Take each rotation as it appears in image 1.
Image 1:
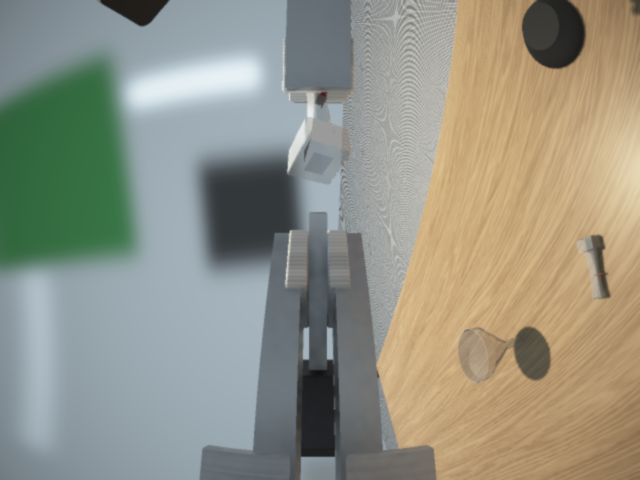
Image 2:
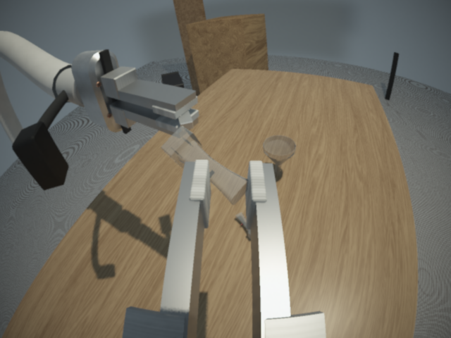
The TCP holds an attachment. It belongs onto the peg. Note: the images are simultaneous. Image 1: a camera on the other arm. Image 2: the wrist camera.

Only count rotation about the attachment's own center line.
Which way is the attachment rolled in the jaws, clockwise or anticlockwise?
clockwise
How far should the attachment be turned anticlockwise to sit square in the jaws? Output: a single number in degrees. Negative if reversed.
+24
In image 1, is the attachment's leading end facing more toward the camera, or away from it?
toward
